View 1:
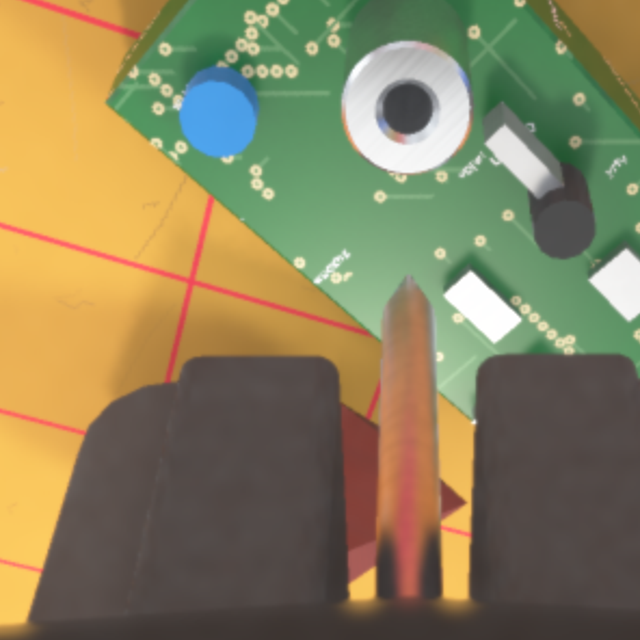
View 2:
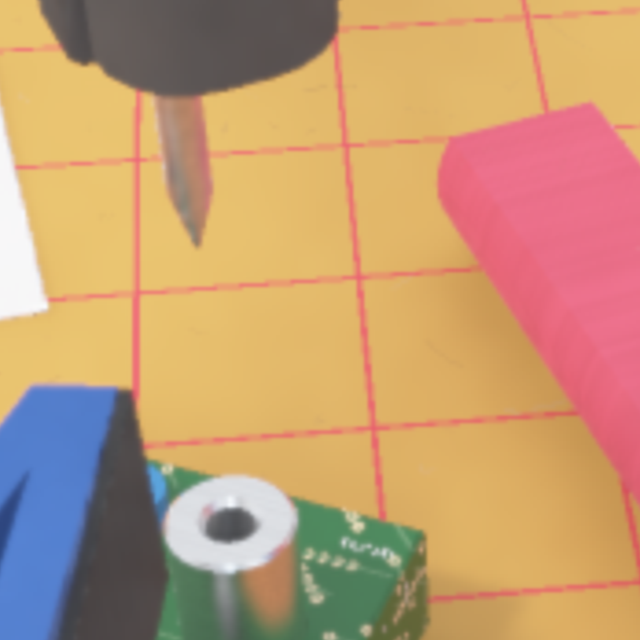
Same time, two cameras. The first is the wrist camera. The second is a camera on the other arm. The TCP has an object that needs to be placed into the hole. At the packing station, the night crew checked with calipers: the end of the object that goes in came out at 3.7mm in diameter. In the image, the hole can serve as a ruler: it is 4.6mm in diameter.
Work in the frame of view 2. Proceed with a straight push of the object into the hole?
Yes. It's lined up and straight, so slide it straight in.

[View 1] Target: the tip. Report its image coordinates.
(408, 277)

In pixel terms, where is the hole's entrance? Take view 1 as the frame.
(407, 112)

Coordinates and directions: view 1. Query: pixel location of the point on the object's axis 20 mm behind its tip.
(408, 438)

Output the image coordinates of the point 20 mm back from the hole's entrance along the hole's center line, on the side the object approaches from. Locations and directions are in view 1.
(408, 213)

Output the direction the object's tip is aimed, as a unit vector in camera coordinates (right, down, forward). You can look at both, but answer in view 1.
[0.01, -0.70, 0.72]

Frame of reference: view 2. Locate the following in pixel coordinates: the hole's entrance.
(230, 519)

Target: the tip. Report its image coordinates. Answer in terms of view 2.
(197, 246)

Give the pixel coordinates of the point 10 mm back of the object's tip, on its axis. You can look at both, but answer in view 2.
(183, 142)

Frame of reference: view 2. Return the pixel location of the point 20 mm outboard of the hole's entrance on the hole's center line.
(207, 351)

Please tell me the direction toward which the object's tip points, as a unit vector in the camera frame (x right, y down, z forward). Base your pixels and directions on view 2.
[0.00, 0.69, 0.73]

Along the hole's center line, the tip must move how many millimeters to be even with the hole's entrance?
31.0 mm

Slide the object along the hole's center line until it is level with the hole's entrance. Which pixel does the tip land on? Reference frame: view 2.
(234, 518)

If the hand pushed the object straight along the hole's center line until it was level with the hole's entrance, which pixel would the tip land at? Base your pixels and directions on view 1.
(407, 107)

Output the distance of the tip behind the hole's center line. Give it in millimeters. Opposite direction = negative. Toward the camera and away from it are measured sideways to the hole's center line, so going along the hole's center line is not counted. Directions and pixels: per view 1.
-0.4

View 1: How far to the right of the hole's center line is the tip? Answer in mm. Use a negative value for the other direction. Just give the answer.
0.0
